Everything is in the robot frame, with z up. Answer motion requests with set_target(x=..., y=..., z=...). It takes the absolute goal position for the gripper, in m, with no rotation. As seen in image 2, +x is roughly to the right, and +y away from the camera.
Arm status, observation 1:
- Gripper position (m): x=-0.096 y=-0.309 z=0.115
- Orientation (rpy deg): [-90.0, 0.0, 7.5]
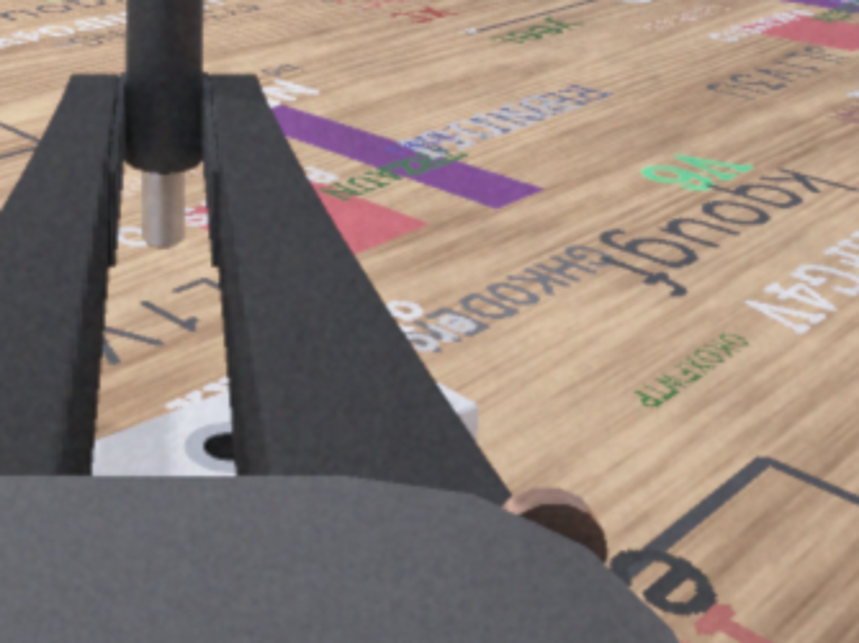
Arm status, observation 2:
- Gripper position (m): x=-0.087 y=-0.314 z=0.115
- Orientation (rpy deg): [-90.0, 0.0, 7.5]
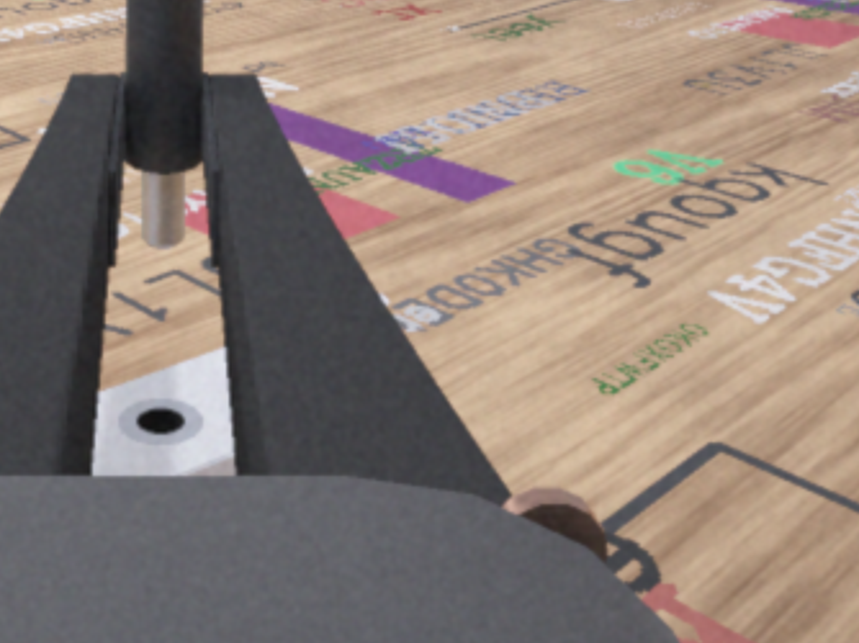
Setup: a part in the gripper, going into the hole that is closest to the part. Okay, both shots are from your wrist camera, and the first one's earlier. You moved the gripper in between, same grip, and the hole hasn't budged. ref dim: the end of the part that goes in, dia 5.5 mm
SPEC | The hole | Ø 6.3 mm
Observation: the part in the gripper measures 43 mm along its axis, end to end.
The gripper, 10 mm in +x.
set_target(x=-0.077, y=-0.314, z=0.115)

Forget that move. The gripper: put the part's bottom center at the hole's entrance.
set_target(x=-0.087, y=-0.317, z=0.092)

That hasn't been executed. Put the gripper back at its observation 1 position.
set_target(x=-0.096, y=-0.309, z=0.115)

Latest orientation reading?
[-90.0, 0.0, 7.5]
